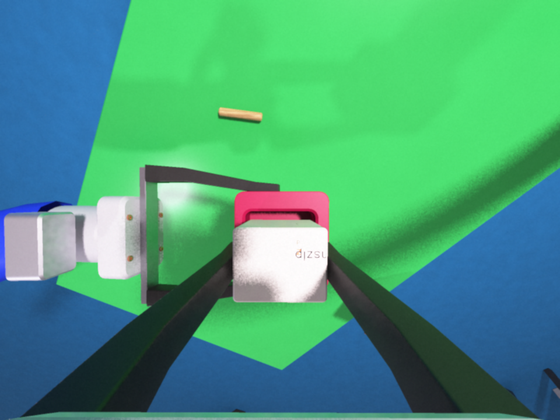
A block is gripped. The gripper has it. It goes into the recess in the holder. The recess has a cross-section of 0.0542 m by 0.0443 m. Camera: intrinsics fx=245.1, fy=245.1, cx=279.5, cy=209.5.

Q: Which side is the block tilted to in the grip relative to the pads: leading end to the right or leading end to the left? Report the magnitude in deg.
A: 0°

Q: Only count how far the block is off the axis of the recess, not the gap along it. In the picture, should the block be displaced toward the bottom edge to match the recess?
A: No

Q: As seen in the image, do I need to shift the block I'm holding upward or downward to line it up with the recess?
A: upward

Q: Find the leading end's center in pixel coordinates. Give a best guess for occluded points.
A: (280, 244)

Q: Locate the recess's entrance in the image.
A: (280, 240)

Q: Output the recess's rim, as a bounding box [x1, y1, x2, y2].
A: [244, 211, 315, 269]

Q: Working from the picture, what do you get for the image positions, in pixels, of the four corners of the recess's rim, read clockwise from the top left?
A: (244, 211), (315, 211), (315, 269), (244, 269)

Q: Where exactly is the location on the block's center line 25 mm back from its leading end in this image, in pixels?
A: (280, 251)

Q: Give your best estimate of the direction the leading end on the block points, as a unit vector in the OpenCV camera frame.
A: [0.00, -0.03, 1.00]

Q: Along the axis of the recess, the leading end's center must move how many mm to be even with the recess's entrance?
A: Unclear from nearly end-on: probably 0 to 15 mm. A side view would help.

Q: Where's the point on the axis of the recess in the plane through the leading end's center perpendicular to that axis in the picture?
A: (280, 240)

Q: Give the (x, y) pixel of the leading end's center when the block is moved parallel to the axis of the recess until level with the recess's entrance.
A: (280, 244)

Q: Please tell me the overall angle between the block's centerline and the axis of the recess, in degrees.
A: 0
